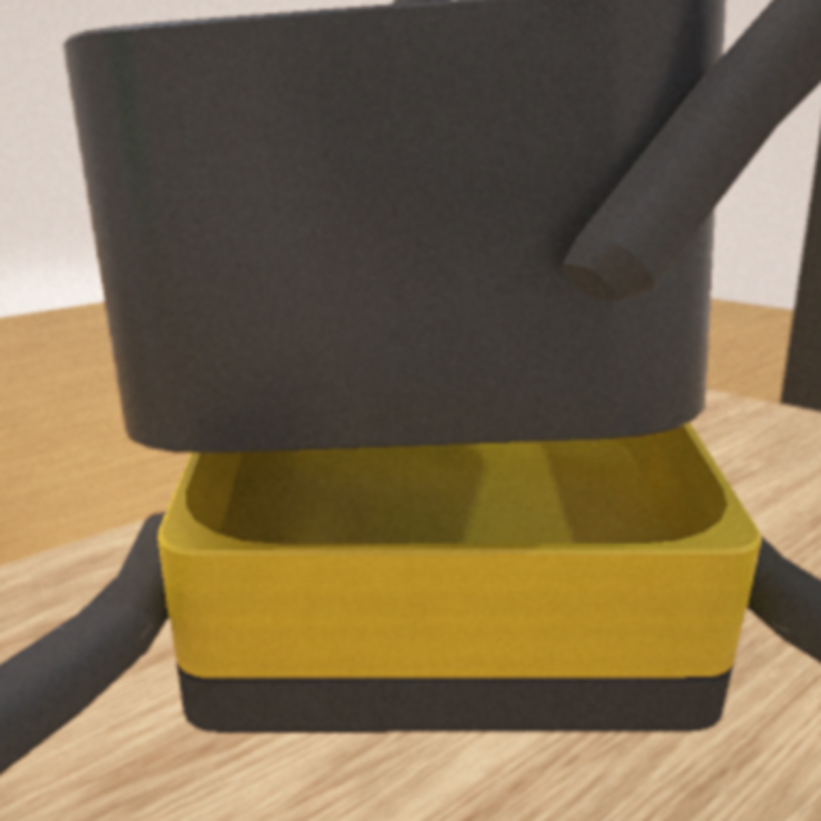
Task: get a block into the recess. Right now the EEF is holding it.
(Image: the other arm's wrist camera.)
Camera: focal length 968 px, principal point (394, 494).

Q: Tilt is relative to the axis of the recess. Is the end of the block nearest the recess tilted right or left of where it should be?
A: right
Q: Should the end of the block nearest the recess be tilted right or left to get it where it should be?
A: left
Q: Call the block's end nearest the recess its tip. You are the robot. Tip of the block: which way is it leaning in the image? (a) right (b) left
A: a
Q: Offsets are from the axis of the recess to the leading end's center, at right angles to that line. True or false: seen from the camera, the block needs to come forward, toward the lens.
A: False
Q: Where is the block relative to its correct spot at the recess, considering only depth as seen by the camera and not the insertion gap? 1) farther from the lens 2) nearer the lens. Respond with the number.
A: 2
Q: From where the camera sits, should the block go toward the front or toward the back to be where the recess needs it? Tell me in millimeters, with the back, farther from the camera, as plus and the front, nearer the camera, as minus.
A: +3.6 mm
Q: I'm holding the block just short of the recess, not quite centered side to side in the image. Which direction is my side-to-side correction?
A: Rightward.
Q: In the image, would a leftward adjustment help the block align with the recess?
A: No
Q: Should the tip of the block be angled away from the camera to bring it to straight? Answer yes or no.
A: yes
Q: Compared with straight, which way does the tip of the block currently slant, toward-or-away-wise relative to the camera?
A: Toward the camera
